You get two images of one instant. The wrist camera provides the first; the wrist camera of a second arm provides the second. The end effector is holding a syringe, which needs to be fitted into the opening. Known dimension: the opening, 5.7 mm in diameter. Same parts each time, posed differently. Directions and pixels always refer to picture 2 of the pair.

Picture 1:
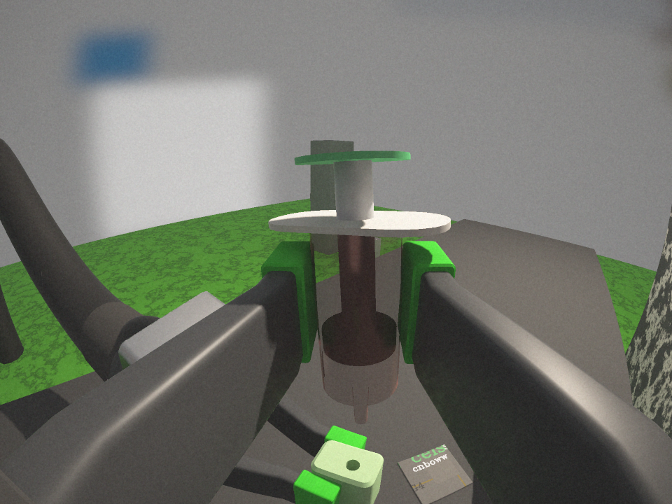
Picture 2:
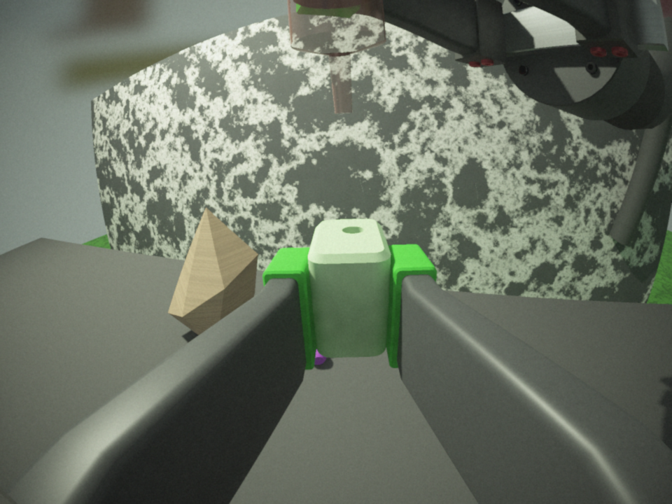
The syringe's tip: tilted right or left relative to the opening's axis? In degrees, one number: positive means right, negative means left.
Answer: 2
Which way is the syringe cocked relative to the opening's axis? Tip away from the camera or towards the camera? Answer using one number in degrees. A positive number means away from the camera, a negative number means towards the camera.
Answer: 2
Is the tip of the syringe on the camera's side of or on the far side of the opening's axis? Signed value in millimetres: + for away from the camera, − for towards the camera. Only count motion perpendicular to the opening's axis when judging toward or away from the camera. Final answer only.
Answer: 2.5
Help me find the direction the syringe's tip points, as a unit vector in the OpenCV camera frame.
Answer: [0.07, 0.90, 0.43]

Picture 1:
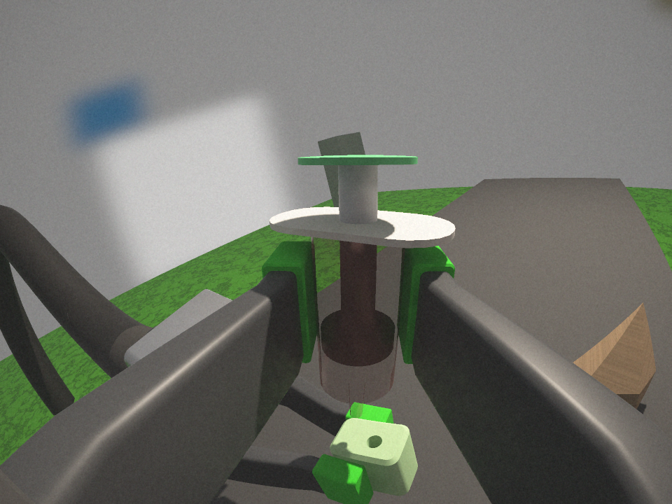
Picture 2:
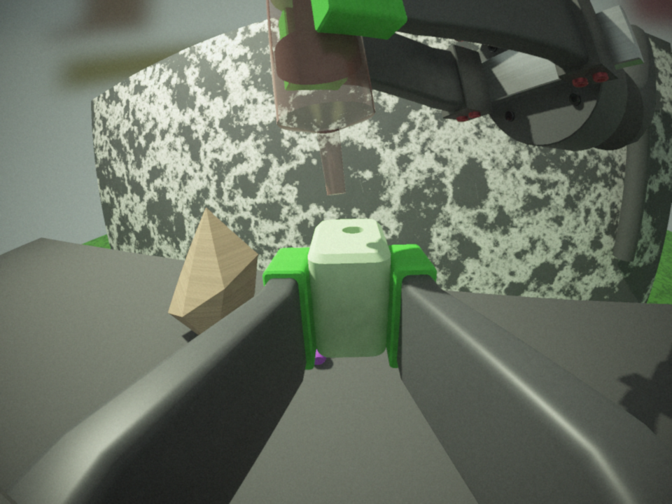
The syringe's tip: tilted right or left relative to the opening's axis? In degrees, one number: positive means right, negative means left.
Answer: 5
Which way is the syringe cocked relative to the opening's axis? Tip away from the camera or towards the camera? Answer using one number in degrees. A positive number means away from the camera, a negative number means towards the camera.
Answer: -14
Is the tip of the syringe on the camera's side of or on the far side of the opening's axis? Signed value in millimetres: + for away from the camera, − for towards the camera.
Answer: -5.7
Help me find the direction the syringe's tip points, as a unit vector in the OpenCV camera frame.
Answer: [0.13, 0.98, 0.15]

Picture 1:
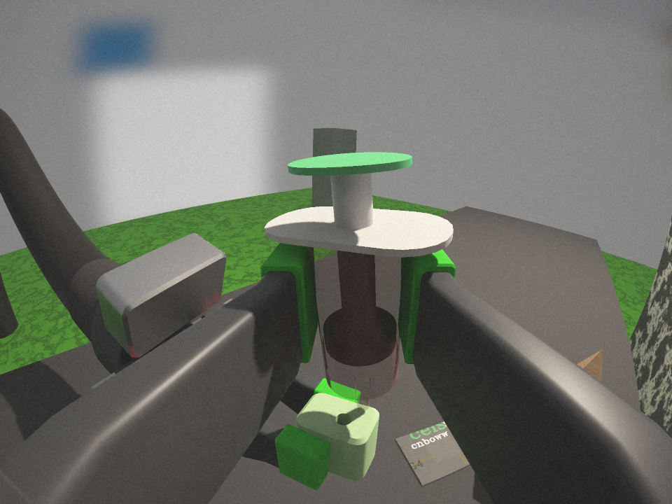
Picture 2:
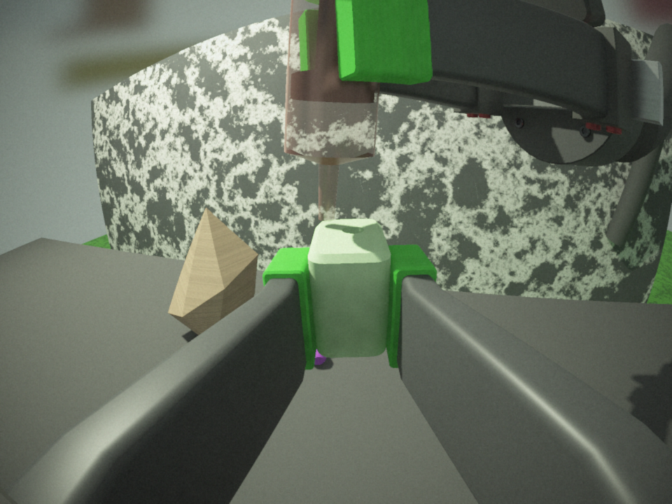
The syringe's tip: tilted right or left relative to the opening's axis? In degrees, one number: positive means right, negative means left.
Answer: -5
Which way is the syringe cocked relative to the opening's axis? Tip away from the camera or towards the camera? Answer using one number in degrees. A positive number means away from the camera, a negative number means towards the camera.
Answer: 1
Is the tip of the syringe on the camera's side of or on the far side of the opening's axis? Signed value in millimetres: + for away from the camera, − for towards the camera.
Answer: 4.6
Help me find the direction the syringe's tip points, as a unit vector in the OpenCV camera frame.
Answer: [-0.05, 0.91, 0.42]

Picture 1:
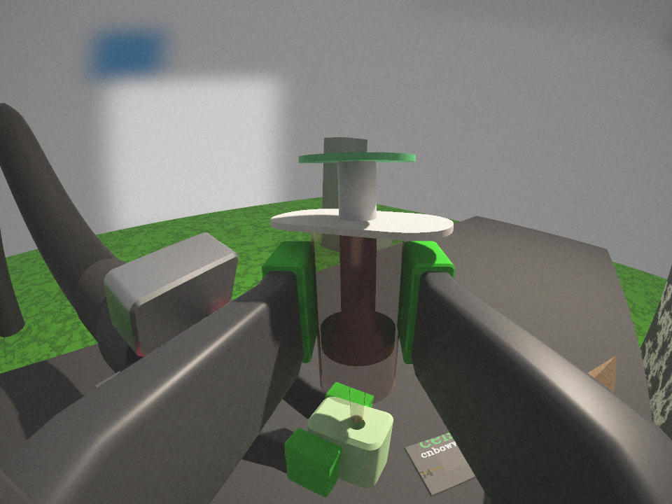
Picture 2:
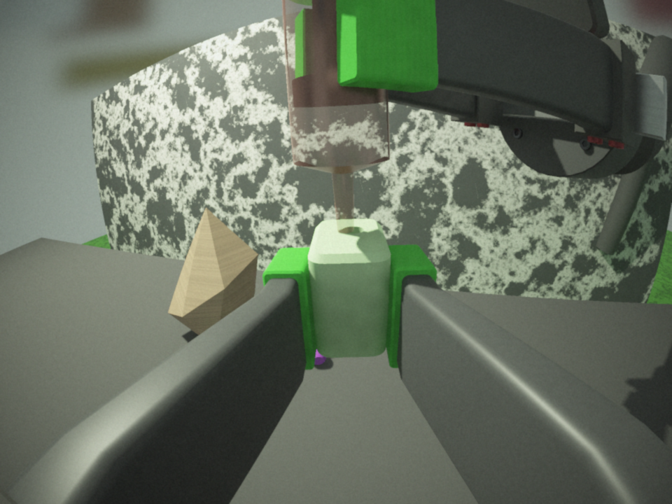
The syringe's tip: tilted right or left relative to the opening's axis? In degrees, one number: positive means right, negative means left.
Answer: 1
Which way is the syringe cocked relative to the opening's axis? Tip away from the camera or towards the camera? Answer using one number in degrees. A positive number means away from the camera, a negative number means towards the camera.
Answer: 1
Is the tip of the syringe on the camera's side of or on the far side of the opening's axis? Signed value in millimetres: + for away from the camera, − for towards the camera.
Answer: -0.8
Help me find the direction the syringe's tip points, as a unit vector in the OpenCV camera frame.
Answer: [0.06, 0.91, 0.41]

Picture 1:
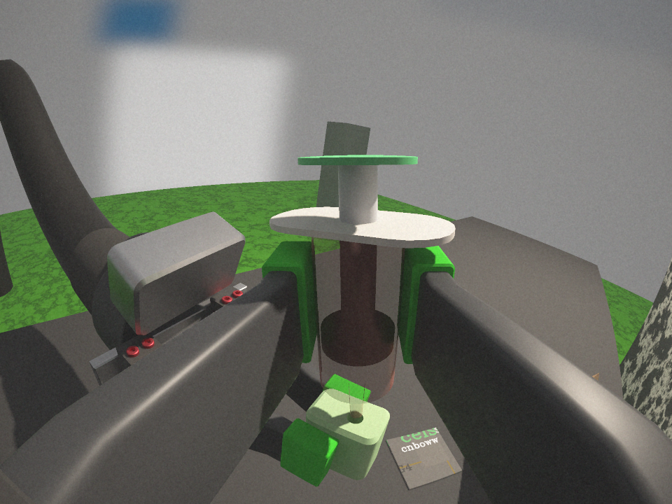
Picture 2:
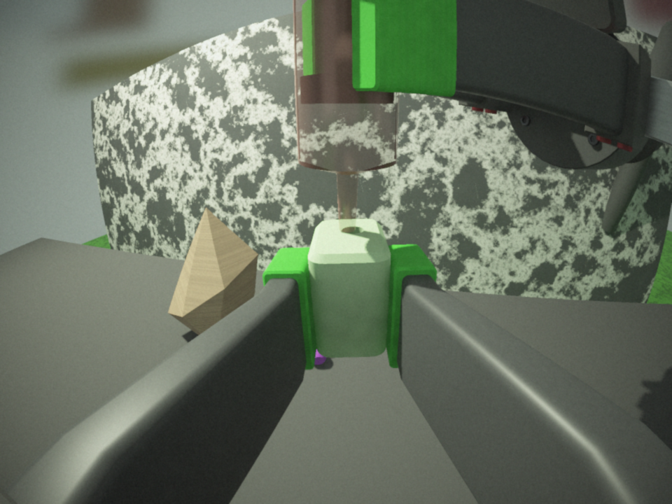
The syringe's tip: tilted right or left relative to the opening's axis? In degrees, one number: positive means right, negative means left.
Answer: -2
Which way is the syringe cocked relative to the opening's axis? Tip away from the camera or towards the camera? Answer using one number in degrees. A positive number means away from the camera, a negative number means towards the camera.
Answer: 6
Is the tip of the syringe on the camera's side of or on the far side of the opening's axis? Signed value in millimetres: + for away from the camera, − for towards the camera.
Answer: -0.4
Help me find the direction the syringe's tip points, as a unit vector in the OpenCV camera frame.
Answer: [0.01, 0.87, 0.49]
